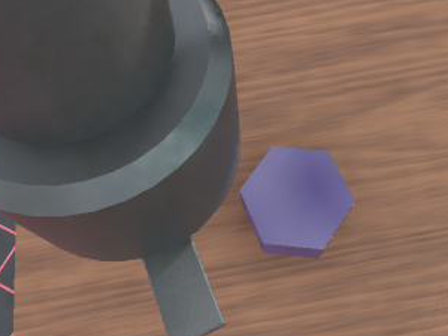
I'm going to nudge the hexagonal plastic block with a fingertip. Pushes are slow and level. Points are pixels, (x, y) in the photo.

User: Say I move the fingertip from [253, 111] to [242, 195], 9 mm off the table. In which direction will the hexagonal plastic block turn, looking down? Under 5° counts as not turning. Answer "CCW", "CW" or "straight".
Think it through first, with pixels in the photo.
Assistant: In the photo, it goes mostly down.
The center of mass is at [295, 202].
The push's line passes left of the center of mass.
Pushing down, left of the center of mass, turns it counterclockwise.
Answer: CCW
